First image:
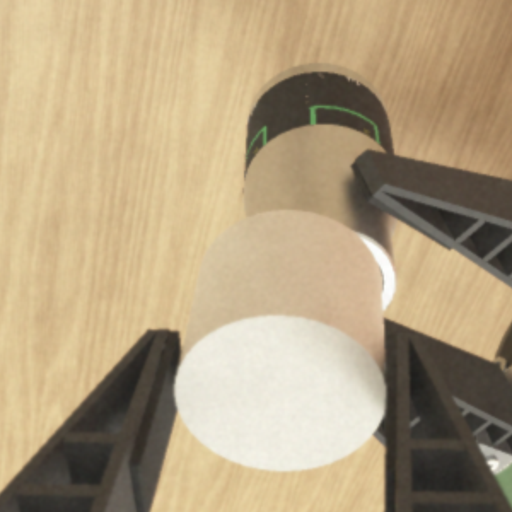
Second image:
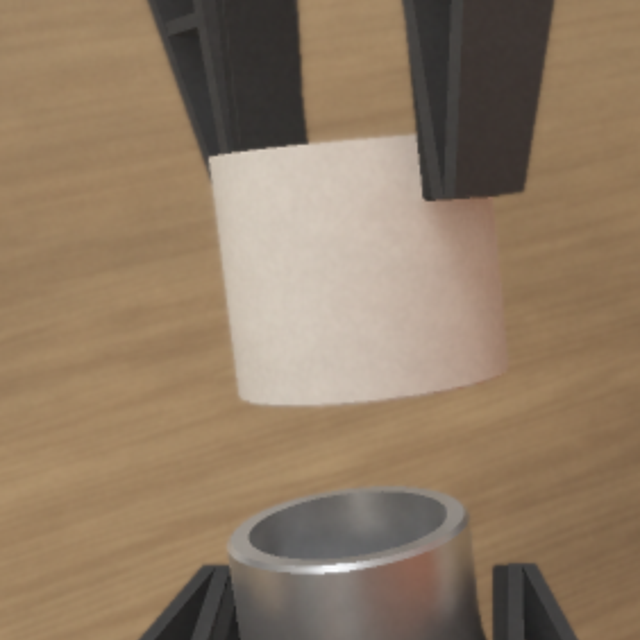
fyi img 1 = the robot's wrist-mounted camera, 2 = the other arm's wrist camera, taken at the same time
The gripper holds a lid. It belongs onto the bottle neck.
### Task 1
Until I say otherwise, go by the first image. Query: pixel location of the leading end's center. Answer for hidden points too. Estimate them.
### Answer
(290, 285)

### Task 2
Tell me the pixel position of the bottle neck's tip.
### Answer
(327, 285)

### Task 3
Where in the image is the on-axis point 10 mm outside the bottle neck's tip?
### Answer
(329, 323)

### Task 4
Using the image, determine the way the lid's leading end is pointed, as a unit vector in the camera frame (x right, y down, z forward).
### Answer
[-0.01, -0.55, 0.84]

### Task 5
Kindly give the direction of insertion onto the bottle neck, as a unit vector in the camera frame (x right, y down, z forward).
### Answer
[-0.07, -0.59, 0.80]

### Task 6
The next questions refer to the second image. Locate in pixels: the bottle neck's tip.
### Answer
(348, 523)

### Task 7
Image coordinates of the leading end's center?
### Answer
(375, 381)

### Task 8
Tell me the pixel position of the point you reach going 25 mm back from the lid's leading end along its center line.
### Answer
(350, 154)

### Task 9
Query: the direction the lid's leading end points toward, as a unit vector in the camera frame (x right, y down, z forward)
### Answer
[0.10, 0.98, 0.15]

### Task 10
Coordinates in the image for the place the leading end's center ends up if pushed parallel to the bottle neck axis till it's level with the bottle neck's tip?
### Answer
(387, 485)

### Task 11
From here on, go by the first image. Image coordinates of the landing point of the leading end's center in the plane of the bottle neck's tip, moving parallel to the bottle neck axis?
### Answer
(290, 239)

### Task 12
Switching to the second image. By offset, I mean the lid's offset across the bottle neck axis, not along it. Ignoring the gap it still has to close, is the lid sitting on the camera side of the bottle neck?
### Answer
No

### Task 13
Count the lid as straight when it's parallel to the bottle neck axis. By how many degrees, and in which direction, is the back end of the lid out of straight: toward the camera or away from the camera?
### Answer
4.6°, away from the camera

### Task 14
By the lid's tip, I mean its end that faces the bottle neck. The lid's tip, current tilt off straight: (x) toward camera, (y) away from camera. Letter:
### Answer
x

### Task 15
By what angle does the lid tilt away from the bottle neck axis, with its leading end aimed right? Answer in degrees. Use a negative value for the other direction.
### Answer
-0.4
